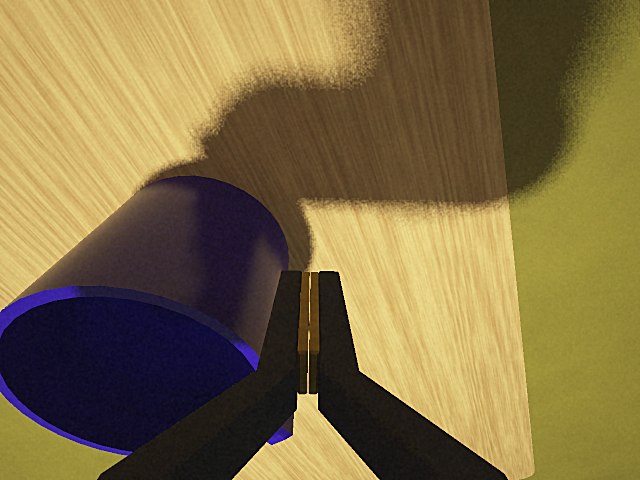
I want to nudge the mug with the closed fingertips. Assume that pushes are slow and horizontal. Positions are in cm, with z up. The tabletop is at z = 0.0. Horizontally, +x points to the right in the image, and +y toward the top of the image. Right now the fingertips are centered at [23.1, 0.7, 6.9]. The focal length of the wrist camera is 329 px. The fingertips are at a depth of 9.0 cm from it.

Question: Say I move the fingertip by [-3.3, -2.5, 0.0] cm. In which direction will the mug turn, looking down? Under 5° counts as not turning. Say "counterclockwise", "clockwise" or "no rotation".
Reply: no rotation
